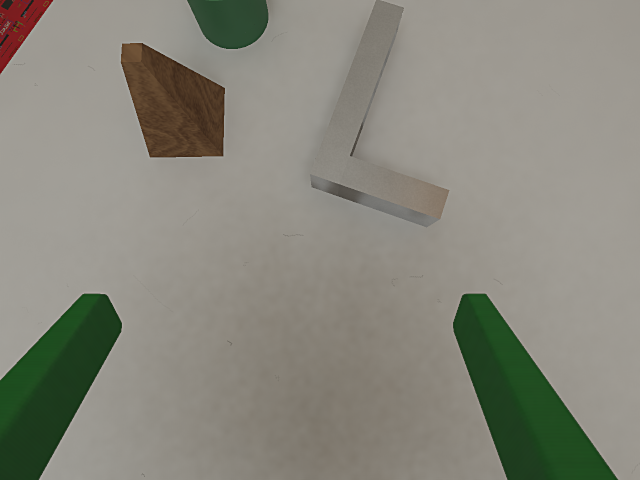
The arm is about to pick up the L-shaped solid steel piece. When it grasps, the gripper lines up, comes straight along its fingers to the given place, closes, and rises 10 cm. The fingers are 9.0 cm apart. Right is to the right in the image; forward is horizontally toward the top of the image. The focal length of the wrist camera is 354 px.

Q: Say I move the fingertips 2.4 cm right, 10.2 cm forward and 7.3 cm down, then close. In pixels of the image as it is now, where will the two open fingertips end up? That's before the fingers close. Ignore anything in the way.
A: [262, 96] and [440, 95]

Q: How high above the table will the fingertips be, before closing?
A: 2.2 cm

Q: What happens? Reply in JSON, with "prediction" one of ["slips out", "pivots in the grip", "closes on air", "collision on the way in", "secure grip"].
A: {"prediction": "pivots in the grip"}
